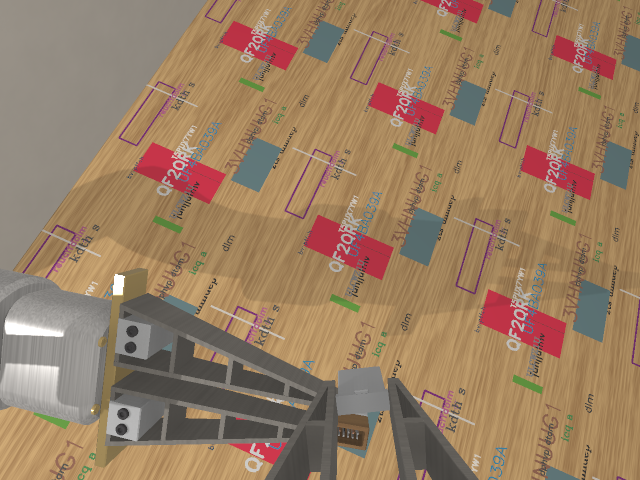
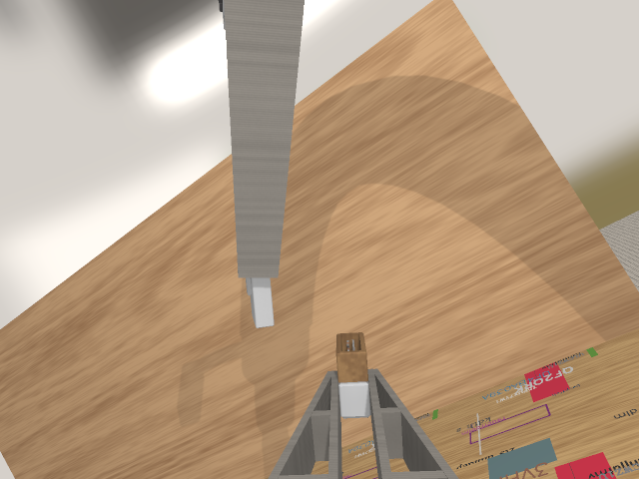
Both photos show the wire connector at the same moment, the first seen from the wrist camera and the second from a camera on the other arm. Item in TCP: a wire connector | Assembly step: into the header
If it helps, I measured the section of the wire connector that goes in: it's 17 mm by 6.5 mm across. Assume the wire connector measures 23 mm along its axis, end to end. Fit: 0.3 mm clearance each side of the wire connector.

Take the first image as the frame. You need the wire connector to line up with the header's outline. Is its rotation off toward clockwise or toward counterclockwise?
It's off toward counterclockwise.
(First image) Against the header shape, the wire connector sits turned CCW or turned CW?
CCW
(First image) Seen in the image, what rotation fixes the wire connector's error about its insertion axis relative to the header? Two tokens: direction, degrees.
clockwise 16
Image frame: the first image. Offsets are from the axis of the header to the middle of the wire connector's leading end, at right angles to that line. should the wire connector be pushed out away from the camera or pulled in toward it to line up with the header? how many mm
pushed out away from the camera, 31 mm
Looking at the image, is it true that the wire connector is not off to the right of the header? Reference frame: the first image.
No
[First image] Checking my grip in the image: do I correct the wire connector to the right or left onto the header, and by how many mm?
Left, 8 mm
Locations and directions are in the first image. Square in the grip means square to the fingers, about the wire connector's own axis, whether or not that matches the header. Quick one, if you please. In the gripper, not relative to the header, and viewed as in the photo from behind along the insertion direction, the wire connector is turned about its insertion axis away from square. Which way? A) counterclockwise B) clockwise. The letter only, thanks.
A
